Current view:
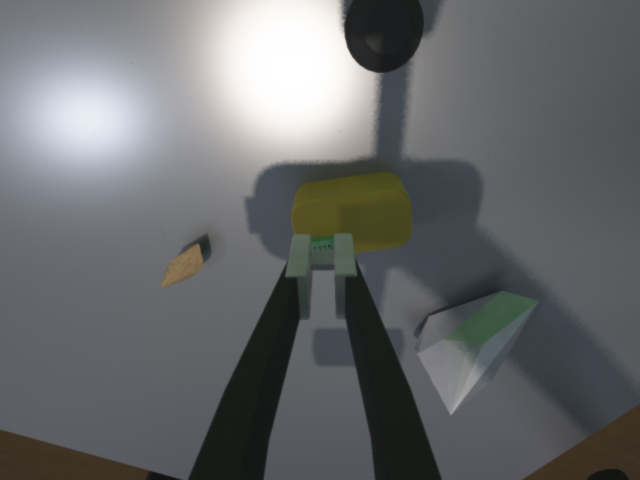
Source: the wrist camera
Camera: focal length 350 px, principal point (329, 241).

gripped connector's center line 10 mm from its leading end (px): (323, 257)
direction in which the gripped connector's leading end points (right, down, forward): [0.00, -0.49, 0.87]
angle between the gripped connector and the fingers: 0°
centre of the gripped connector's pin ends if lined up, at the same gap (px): (322, 257)
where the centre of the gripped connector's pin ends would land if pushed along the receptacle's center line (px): (323, 236)

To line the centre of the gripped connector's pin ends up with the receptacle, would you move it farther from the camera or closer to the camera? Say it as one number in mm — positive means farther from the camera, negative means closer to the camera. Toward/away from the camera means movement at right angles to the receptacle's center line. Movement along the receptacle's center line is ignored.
6.5

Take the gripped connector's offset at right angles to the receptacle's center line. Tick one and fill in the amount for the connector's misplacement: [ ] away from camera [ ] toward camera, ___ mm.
Toward camera, 6.5 mm

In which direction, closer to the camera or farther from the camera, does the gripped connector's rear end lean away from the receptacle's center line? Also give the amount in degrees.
0°

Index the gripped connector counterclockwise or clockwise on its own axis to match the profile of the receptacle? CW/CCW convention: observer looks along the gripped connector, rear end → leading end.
counterclockwise

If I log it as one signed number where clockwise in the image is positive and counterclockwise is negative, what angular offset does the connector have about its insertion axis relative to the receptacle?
7°
